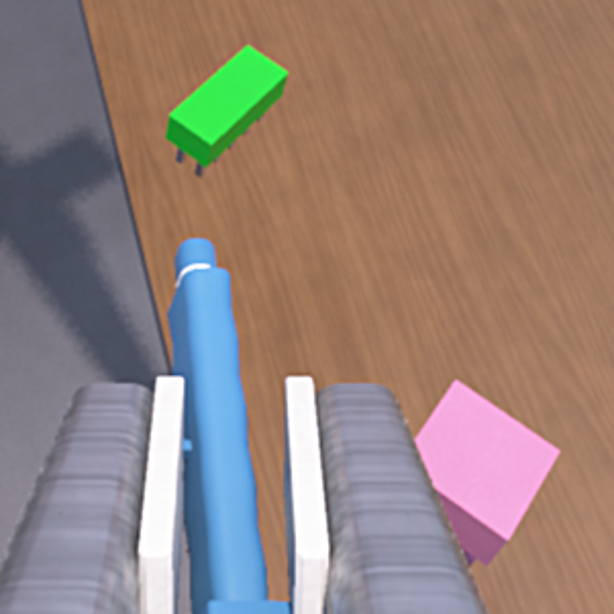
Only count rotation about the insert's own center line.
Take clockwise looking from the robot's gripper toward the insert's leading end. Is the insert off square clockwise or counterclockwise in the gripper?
clockwise
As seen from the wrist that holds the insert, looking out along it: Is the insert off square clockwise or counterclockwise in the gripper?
clockwise
